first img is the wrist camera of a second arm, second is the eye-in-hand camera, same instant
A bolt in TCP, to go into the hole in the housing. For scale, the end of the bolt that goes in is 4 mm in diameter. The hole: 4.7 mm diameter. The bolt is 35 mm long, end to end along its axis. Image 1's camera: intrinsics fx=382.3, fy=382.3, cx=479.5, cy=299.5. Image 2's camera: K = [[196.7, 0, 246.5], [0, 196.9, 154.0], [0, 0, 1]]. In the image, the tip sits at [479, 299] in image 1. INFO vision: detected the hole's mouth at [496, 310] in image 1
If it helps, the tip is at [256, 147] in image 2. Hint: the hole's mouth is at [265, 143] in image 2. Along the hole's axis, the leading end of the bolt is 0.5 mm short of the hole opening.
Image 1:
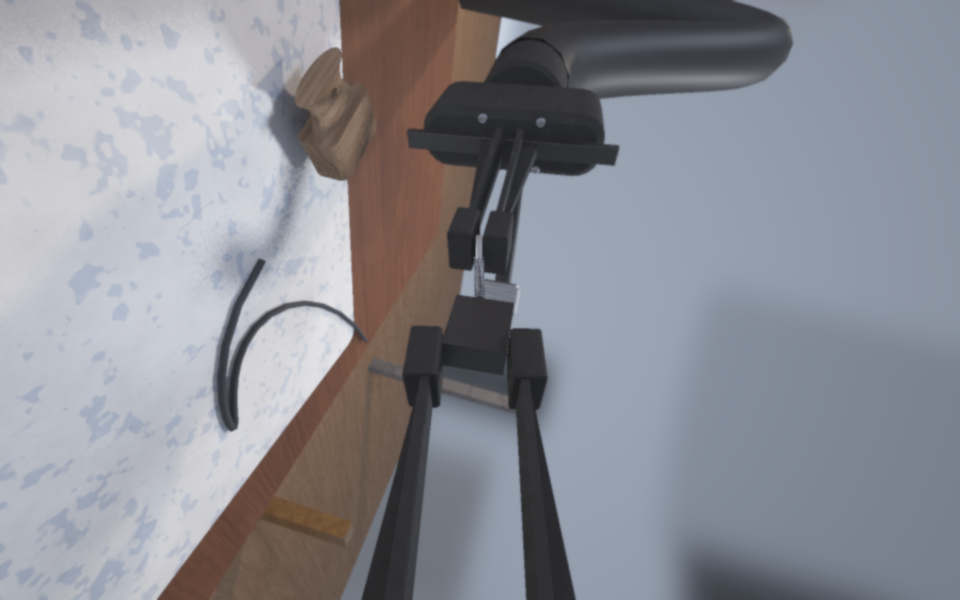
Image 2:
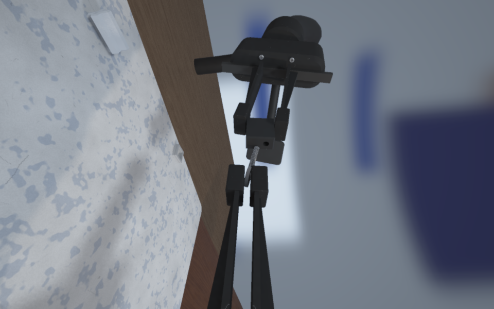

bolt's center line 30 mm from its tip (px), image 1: [478, 248]
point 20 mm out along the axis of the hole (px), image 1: [504, 275]
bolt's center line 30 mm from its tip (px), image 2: [247, 179]
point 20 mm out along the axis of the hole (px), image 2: [266, 164]
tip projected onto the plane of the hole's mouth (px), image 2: [256, 147]
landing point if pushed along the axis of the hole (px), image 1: [479, 300]
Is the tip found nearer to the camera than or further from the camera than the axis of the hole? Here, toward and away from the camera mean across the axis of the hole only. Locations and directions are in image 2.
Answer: further
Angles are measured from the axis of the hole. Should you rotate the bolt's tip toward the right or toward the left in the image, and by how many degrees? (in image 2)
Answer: Toward the left, 11°
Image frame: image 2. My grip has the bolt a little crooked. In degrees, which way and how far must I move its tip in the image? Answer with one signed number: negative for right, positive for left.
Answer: 11°
